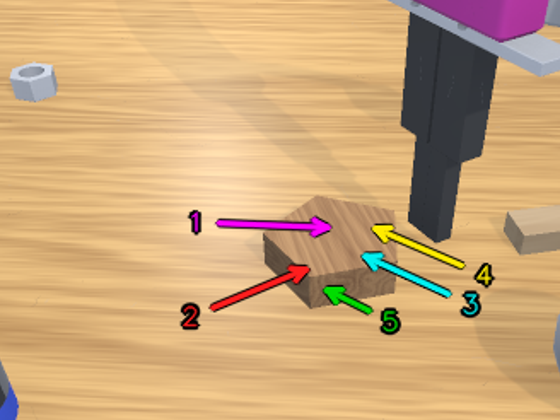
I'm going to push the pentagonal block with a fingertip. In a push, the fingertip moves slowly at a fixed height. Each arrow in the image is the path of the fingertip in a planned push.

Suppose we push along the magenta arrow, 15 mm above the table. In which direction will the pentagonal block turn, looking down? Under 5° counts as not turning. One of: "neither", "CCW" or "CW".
CW

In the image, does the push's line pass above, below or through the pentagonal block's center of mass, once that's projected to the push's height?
Above it

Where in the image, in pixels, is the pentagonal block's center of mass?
(335, 249)

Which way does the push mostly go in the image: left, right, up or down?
right
